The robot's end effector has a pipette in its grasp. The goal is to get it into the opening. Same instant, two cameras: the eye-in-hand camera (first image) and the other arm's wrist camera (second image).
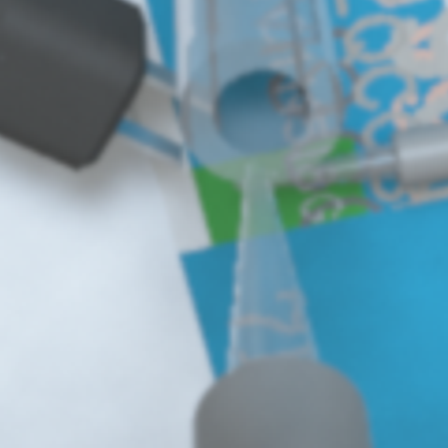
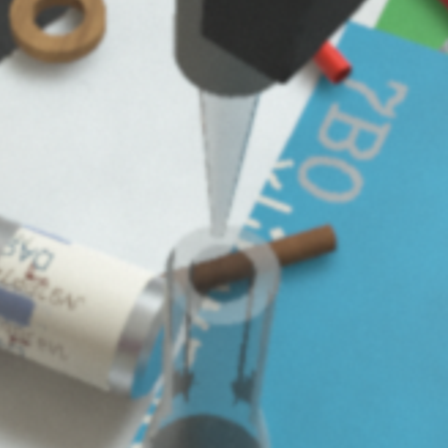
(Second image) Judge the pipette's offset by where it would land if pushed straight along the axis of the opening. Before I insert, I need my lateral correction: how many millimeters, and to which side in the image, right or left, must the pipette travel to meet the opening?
1 mm, right
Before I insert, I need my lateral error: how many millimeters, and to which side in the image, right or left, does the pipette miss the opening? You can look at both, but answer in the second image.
1 mm, left
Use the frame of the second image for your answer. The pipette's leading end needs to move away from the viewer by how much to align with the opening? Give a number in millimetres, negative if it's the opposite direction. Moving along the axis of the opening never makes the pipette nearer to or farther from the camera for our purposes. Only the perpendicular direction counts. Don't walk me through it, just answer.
0
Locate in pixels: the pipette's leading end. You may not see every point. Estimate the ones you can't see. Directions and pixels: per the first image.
(255, 167)
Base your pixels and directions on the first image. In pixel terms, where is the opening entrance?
(261, 113)
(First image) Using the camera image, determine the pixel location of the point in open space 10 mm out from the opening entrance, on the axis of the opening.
(268, 177)
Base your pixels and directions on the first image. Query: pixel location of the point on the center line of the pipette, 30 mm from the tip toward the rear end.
(278, 407)
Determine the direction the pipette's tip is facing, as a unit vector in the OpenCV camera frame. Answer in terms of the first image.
[0.00, -0.63, 0.78]
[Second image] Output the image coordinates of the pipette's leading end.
(217, 233)
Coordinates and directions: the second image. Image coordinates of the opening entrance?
(222, 273)
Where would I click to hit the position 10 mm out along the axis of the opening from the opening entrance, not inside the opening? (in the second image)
(226, 227)
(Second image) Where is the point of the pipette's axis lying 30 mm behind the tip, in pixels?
(231, 62)
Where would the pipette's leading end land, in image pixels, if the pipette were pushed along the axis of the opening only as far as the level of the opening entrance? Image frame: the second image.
(214, 270)
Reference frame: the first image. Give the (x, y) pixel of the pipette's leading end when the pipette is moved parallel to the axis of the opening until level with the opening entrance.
(250, 116)
